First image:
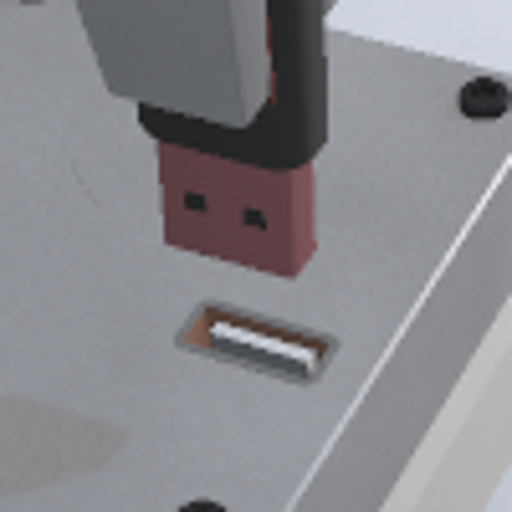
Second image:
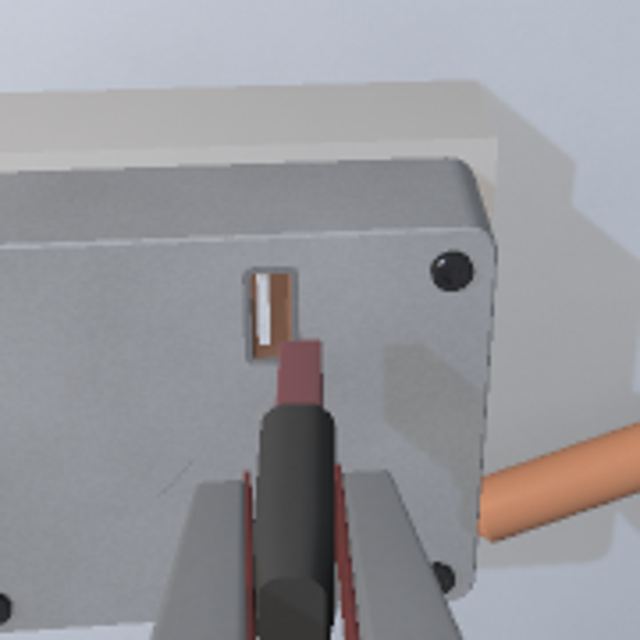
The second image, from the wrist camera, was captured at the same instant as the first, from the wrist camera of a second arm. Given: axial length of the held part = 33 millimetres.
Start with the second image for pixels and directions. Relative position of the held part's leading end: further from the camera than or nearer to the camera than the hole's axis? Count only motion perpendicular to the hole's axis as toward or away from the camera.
Nearer
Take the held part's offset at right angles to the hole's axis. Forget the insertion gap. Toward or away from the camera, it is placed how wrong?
Too much toward the camera
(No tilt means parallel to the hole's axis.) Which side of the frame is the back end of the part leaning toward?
Left
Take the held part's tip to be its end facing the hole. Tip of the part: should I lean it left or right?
Left.
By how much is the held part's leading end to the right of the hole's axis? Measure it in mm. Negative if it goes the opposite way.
3.0
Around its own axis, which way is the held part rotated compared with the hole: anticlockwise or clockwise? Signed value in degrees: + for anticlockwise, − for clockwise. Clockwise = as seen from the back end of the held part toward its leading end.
1
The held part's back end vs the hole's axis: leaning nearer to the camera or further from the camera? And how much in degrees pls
0 deg
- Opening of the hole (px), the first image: (256, 342)
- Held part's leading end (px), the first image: (240, 248)
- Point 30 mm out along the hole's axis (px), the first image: (228, 75)
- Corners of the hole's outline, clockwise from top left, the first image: (207, 306), (331, 343), (307, 379), (182, 341)
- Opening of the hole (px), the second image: (271, 316)
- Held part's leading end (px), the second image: (302, 383)
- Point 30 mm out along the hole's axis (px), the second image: (280, 497)
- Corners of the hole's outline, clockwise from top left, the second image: (250, 274), (290, 272), (292, 356), (252, 358)
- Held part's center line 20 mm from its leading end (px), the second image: (297, 517)
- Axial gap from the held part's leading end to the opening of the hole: 14.1 mm
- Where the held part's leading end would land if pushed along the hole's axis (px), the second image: (296, 307)
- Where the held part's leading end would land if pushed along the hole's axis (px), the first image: (253, 368)
